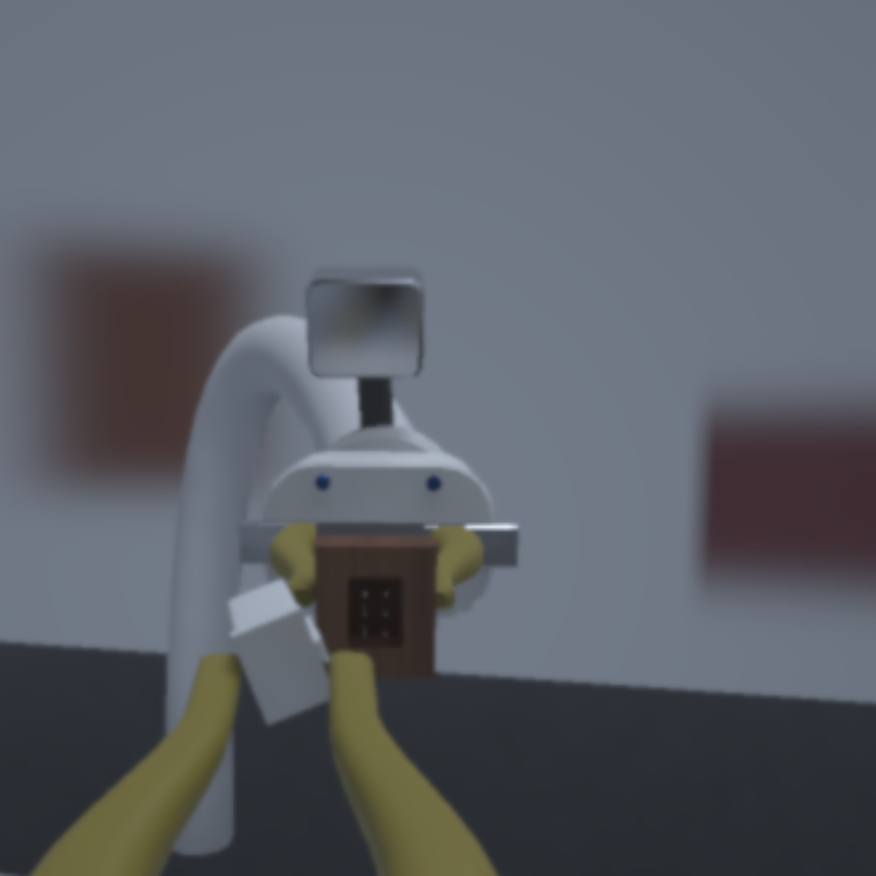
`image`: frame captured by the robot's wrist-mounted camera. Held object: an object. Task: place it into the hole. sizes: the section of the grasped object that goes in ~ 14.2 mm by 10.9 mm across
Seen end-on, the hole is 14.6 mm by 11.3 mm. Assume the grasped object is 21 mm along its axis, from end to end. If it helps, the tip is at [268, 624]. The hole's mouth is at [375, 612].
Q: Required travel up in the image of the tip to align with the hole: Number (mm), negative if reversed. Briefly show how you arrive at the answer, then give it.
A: Tip at [268, 624], hole at [375, 612]
Gap along the axis ≈ 18.0 mm
Pushed straight in, it lands at [274, 601]
Its miss has a component of 12.2 px up in the image
Scale that way ≈ 4.9 px/mm
Offset = 12.2 / 4.9 = 2.5 mm
So: -2.5

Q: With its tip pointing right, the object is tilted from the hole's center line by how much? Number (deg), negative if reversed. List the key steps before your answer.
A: Tip at [268, 624]
20 mm back along its center line: [283, 664]
If it were straight, that would be at [259, 658]
The difference has a component of 22.8 px right
At about 6.47 px/mm, that's 22.8 / 6.47 = 3.5 mm
Its tail end leans asin(3.5 / 20) = 10° that way, so its tip points left
So: -10

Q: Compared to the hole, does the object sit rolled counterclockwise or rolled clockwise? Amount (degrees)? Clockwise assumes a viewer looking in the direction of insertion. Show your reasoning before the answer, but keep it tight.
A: Across its tip, its midline runs from [239, 636] to [297, 613]
Matched to the hole, that would run from [237, 626] to [298, 623]
So it's rolled about 20° counterclockwise
So: Counterclockwise, 20°

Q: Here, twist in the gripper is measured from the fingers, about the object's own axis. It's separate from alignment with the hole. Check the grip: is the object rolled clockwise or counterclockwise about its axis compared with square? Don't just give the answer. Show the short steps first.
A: Across its tip, its midline runs from [239, 636] to [297, 613]
Square in the fingers, that would run from [237, 626] to [298, 623]
So it's rolled about 20° counterclockwise
So: Counterclockwise

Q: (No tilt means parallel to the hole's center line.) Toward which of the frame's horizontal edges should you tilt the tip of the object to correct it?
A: Toward the bottom edge

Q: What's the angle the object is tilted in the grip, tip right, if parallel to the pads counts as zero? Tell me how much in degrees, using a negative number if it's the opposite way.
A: -10
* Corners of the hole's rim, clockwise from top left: [347, 576], [404, 576], [403, 647], [347, 648]
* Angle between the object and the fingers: 13°
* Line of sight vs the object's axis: 19°
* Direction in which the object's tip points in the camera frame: [-0.20, -0.21, 0.96]
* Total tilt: 11°
